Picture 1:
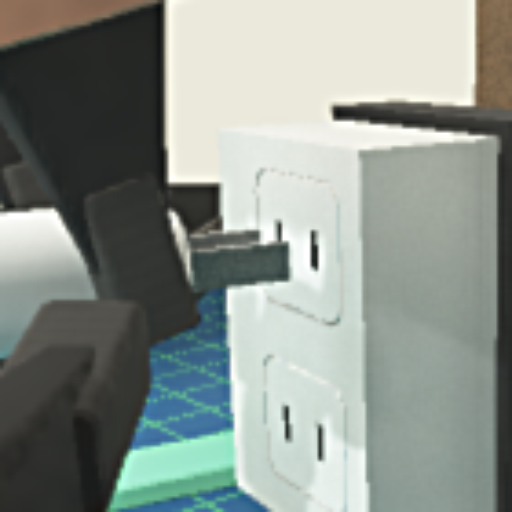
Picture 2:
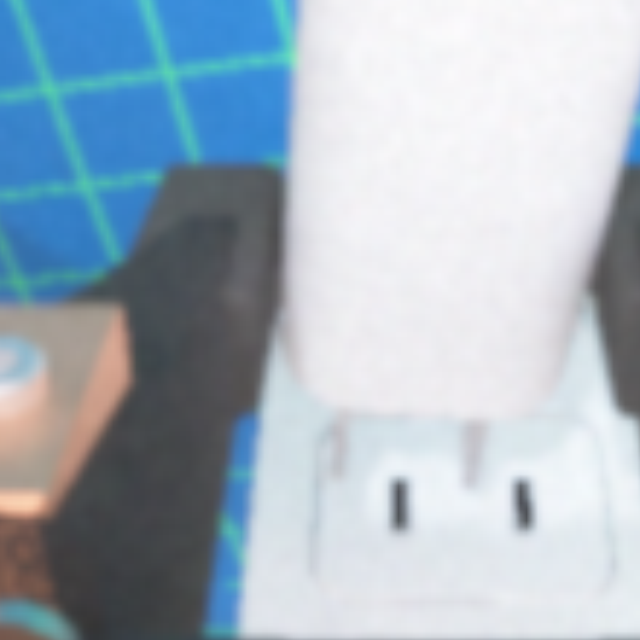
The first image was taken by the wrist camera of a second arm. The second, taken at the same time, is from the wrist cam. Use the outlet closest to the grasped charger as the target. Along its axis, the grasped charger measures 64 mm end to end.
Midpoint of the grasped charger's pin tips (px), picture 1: (275, 253)
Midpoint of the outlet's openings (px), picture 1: (296, 245)
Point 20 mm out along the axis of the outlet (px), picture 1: (189, 259)
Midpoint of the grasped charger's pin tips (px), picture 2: (402, 463)
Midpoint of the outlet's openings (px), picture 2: (462, 503)
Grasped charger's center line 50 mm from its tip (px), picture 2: (470, 38)
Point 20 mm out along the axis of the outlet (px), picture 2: (468, 374)
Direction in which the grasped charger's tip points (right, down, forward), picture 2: [-0.12, 0.76, 0.64]
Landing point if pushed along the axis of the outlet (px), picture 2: (402, 506)
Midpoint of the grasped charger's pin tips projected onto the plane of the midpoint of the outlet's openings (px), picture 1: (313, 248)
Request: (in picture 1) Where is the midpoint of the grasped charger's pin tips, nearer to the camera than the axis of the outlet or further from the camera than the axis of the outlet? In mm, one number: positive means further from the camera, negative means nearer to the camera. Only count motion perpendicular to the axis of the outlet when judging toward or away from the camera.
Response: -6.0
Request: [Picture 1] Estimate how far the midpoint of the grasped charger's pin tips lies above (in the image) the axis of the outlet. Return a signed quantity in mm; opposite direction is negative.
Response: -0.9
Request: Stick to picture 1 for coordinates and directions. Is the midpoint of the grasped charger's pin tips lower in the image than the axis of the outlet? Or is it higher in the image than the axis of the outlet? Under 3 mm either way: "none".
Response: none
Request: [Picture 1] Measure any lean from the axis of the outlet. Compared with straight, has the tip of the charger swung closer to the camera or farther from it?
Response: closer
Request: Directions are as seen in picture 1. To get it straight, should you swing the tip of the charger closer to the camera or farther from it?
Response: farther
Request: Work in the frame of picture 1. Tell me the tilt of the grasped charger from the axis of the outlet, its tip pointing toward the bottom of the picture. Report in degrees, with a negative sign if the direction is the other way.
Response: 1
